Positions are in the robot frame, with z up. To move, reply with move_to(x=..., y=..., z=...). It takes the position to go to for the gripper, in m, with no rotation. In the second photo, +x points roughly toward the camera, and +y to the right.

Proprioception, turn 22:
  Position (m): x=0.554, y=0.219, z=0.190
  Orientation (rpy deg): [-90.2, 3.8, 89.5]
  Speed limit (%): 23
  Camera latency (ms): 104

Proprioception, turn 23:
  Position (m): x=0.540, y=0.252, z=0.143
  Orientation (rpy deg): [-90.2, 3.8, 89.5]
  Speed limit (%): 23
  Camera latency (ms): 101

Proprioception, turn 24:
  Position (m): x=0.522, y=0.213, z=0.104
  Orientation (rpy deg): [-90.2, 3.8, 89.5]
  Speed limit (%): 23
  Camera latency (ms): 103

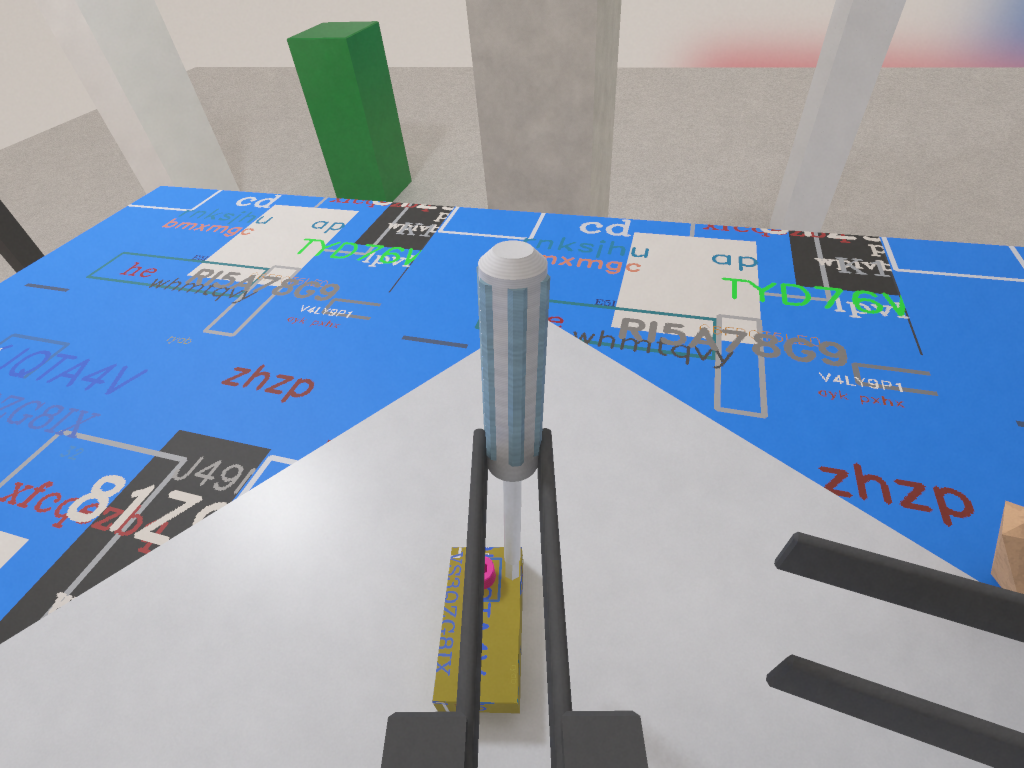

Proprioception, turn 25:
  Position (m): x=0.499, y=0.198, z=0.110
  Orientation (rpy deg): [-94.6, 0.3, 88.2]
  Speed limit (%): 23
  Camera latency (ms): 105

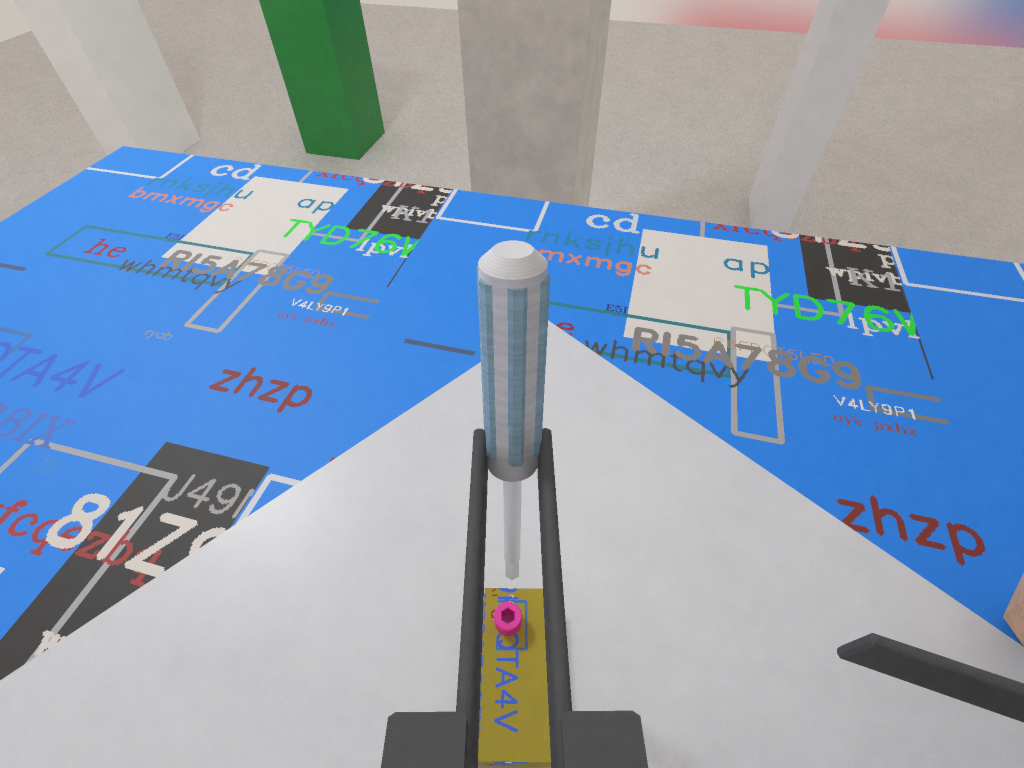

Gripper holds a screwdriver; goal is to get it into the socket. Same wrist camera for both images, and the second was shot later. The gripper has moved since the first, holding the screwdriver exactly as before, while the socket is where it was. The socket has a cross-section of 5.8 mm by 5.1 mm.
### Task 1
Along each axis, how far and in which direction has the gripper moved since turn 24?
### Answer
x=-0.023, y=-0.015, z=0.006

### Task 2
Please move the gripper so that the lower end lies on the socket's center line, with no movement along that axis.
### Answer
move_to(x=0.504, y=0.196, z=0.110)
